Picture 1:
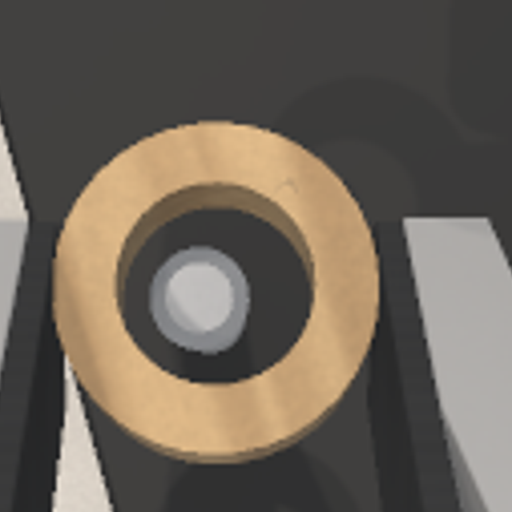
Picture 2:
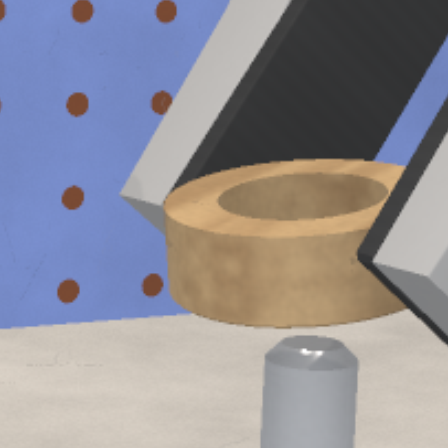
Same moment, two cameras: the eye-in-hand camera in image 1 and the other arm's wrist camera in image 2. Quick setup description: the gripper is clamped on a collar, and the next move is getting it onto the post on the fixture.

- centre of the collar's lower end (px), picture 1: (217,300)
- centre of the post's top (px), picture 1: (199,297)
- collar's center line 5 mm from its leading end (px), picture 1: (216,288)
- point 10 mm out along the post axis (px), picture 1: (196,292)
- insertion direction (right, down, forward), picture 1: [0.02, 0.29, 0.96]
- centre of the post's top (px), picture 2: (312,343)
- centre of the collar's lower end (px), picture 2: (307,282)
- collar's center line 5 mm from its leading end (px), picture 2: (304,227)
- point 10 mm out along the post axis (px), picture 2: (318,230)
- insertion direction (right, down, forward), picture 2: [-0.05, 1.00, 0.02]
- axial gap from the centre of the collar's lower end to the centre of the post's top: 5.1 mm
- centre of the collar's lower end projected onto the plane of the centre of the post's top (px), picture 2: (304,338)
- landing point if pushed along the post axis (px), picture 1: (218,303)
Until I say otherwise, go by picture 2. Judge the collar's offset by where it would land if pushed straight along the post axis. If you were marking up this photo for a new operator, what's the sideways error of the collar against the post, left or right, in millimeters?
Left, 0.7 mm
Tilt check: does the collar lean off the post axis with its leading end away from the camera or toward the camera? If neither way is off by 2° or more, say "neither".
away
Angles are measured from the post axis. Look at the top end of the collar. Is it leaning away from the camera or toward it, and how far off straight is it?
Toward the camera, 6 degrees
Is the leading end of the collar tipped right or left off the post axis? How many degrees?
right, 6°
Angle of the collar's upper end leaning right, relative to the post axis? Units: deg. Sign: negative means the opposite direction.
-6
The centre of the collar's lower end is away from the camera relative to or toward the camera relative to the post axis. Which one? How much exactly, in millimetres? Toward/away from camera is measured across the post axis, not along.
away, 1.5 mm
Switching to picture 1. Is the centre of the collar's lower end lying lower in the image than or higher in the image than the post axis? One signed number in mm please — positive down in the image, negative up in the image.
0.4
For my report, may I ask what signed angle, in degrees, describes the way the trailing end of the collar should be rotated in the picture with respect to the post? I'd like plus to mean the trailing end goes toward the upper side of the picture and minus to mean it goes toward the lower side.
-9°
